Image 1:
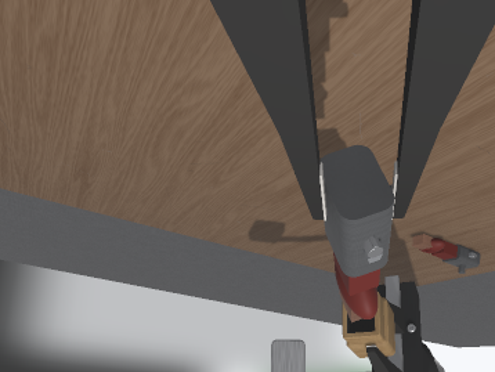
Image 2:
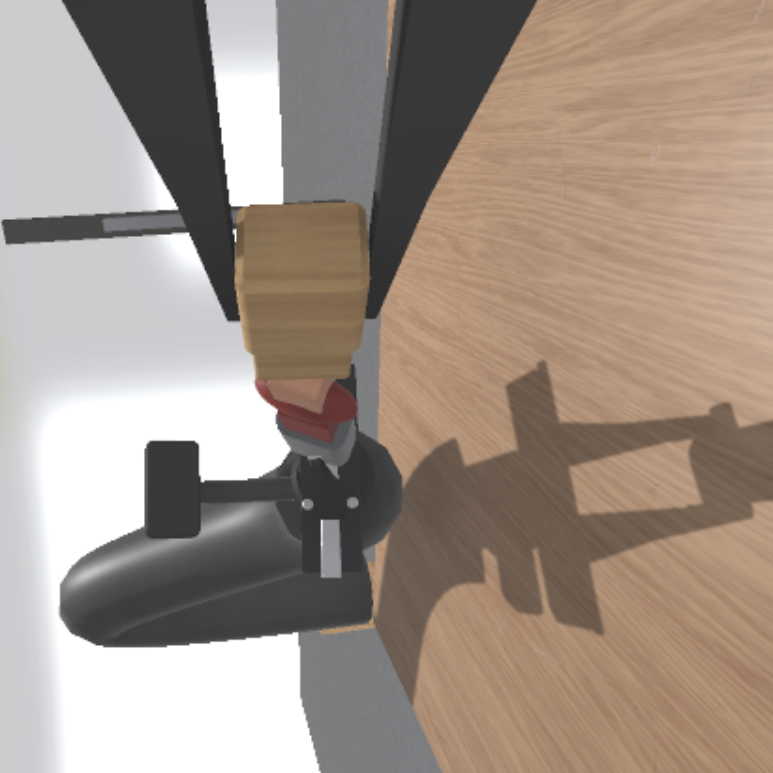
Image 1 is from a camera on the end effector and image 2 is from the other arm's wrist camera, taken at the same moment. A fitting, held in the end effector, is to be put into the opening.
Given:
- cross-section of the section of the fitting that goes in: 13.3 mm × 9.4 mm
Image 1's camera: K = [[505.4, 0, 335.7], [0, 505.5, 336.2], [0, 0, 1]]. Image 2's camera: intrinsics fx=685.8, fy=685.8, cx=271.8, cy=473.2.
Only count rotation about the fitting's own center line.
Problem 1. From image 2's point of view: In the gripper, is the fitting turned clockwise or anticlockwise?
clockwise
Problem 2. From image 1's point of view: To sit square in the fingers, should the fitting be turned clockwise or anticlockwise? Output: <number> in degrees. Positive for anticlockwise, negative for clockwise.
-21
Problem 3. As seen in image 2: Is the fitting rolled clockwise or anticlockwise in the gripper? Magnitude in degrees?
21° clockwise
